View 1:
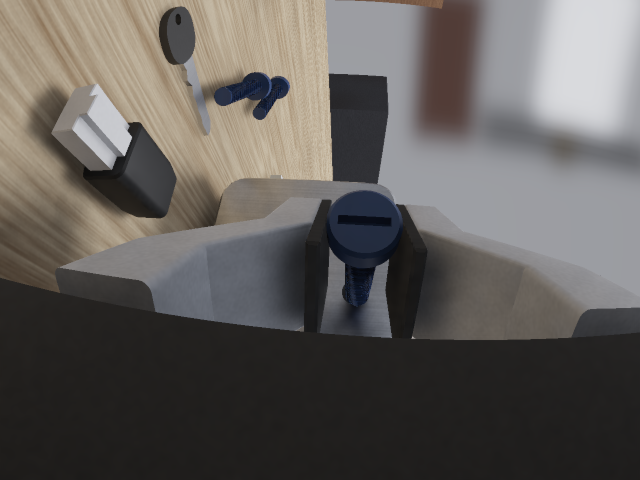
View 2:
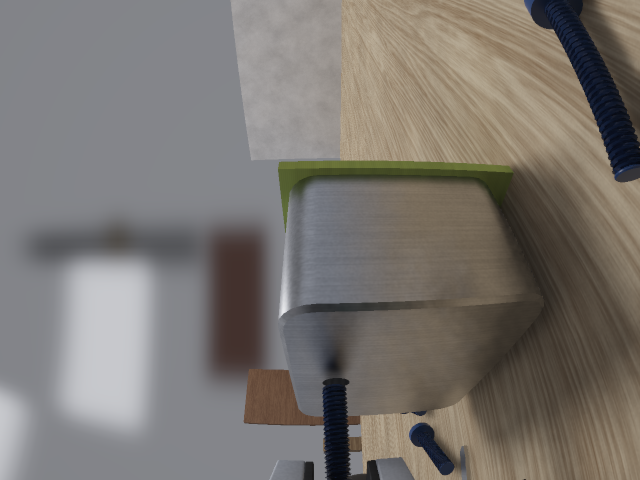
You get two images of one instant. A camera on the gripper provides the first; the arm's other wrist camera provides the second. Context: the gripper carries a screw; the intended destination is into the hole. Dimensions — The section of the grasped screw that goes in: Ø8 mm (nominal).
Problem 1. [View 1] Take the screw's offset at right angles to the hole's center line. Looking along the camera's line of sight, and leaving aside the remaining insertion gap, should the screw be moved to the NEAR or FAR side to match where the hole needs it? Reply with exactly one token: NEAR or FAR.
FAR
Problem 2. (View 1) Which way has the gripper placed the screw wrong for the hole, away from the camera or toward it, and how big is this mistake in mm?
Toward the camera, 1.8 mm.
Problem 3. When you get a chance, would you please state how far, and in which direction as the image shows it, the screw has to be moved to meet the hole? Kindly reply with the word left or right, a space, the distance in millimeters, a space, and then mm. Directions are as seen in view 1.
left 0.9 mm
